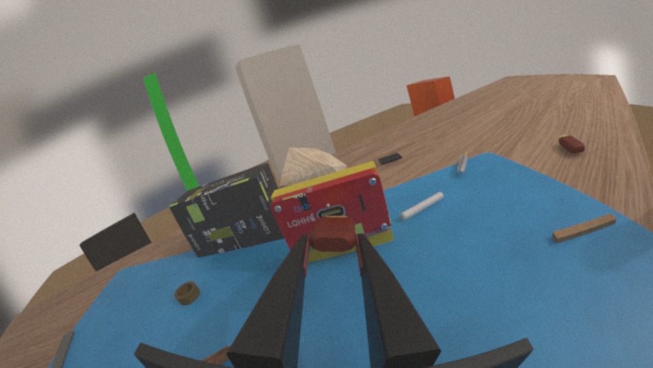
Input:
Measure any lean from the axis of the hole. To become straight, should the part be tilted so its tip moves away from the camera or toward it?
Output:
It should be tilted so its tip moves toward the camera.

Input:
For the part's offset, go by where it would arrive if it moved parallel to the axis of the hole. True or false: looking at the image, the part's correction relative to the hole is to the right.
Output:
False

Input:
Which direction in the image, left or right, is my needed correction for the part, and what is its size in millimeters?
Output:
Left, 3.3 mm

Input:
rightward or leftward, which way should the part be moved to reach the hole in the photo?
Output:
leftward

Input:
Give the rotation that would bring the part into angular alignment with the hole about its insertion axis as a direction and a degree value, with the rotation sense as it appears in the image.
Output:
anticlockwise 16 deg

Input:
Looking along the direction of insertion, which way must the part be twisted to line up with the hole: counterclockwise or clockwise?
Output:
counterclockwise

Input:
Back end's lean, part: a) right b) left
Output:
b

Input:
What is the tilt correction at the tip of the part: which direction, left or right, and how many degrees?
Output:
Left, 4°

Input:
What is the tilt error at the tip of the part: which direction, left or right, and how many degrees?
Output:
Right, 4°
